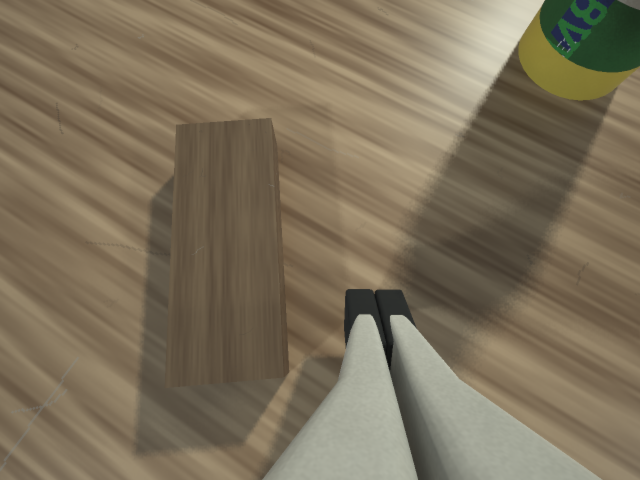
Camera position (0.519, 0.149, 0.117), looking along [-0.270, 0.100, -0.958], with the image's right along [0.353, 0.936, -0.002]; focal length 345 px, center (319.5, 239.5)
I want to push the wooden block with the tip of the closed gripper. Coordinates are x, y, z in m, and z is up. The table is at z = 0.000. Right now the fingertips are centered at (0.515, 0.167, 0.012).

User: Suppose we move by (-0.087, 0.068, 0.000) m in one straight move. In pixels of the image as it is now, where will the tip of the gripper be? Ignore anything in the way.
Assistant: (445, 34)

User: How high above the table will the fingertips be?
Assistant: 0.012 m

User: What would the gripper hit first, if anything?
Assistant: Nothing

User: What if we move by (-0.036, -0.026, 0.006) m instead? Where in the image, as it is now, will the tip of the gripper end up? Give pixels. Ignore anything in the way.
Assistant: (251, 226)
